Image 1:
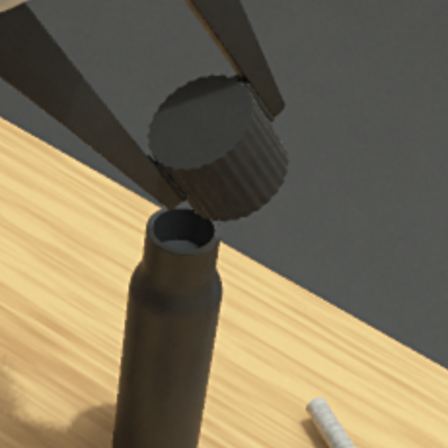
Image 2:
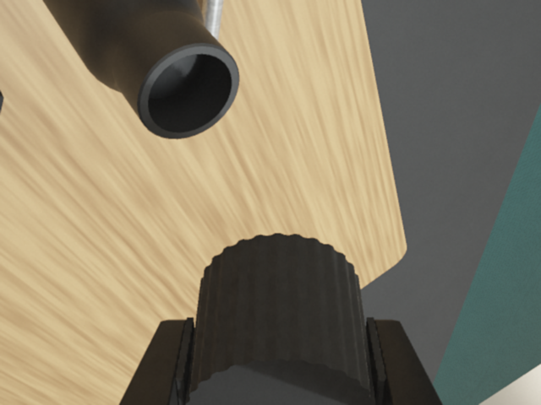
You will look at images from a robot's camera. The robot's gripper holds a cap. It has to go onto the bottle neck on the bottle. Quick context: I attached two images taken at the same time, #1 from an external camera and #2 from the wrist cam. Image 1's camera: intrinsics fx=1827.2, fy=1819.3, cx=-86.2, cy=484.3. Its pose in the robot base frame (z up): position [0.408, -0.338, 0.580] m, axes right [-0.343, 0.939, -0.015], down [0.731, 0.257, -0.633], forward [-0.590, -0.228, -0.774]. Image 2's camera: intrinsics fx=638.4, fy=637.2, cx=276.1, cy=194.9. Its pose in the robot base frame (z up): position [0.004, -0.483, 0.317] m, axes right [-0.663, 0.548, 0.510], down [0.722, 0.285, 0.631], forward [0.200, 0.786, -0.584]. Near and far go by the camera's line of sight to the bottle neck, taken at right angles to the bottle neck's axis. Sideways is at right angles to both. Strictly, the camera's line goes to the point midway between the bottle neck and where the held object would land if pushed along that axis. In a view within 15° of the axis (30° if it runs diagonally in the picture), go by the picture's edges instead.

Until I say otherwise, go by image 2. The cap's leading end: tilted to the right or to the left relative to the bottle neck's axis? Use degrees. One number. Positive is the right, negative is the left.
+25

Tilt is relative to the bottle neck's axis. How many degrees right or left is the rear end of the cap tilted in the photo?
25° left.

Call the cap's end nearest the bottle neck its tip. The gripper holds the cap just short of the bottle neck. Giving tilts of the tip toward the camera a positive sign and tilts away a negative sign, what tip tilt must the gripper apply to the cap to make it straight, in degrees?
+19°

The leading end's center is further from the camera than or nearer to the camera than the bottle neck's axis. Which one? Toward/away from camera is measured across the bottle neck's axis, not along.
Further

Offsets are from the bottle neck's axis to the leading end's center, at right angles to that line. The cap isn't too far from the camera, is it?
Yes, it is.

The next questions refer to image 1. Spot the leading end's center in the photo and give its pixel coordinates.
(236, 175)

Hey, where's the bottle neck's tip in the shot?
(183, 228)

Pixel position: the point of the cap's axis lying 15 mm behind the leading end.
(214, 143)

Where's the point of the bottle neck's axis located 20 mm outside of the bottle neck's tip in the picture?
(191, 174)

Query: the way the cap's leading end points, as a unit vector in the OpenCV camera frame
[0.51, 0.42, 0.75]

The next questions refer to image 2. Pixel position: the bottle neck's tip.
(191, 94)

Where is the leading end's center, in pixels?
(279, 290)

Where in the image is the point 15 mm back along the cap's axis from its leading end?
(280, 361)

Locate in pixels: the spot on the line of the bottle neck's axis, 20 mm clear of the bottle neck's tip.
(241, 157)

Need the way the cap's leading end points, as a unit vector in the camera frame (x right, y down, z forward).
[0.00, -0.65, 0.76]

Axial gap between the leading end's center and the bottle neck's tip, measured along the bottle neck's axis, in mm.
35.1 mm

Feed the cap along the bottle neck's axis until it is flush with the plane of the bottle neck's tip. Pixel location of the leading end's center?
(194, 170)

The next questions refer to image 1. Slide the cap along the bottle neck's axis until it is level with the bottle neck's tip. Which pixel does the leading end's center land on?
(221, 272)

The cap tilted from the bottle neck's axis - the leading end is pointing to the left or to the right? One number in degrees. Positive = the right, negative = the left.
+27

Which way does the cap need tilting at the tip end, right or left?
Left
